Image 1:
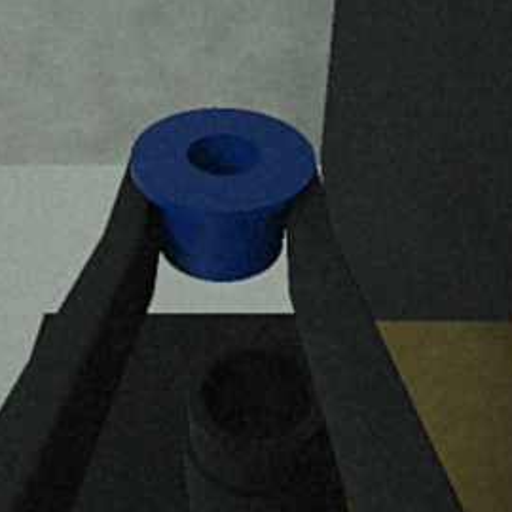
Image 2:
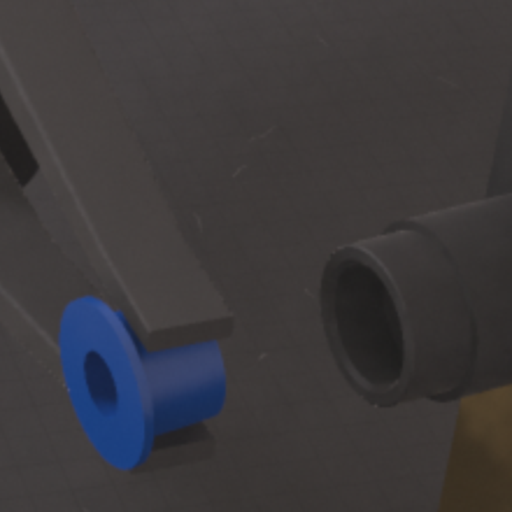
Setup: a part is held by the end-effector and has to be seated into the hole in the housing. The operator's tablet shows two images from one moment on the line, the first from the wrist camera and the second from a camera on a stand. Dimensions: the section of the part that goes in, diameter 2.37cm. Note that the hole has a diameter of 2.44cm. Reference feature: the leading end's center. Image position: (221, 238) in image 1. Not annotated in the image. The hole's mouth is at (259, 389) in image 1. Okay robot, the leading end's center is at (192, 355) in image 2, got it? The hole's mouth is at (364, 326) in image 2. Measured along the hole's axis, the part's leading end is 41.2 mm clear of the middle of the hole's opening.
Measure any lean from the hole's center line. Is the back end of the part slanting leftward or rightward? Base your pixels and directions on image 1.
It slants rightward.
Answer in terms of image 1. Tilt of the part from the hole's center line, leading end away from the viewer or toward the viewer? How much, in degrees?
0°
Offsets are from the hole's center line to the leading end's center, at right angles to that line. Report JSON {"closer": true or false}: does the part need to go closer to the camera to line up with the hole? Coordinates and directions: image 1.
{"closer": true}
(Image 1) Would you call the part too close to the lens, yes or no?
No
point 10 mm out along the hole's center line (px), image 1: (259, 360)
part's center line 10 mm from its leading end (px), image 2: (145, 370)
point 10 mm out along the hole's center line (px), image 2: (320, 337)
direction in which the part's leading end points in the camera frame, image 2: [0.90, -0.23, 0.36]
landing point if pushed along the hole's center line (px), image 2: (380, 307)
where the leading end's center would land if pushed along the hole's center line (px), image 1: (227, 376)
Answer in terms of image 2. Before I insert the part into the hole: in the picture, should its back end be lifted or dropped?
Lifted
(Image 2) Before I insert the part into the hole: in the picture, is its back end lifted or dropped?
Dropped
